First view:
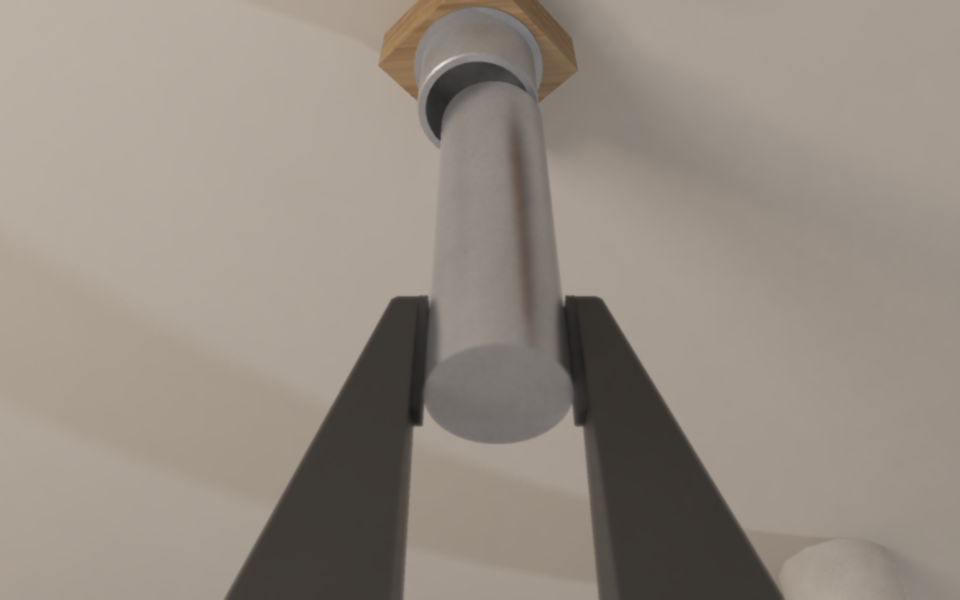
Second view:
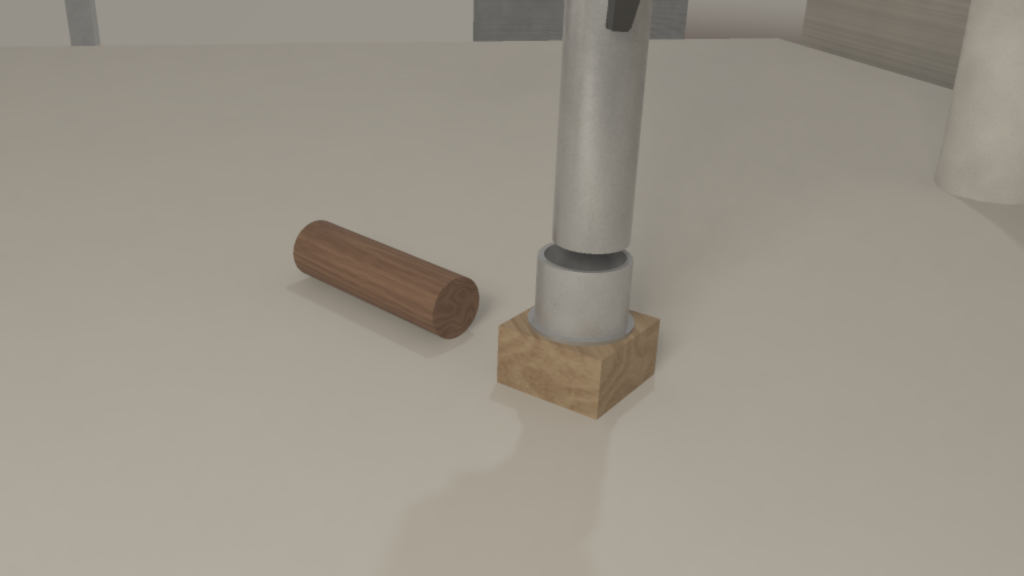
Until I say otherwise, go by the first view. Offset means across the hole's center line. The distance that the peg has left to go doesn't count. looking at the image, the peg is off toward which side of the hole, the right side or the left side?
the right side
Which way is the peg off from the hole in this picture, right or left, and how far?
Right, 3 mm
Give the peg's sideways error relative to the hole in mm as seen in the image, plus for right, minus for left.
+3 mm
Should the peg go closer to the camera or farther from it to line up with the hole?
Closer
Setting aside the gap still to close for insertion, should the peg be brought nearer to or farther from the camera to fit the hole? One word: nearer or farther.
nearer
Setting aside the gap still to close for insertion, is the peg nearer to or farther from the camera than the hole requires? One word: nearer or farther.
farther
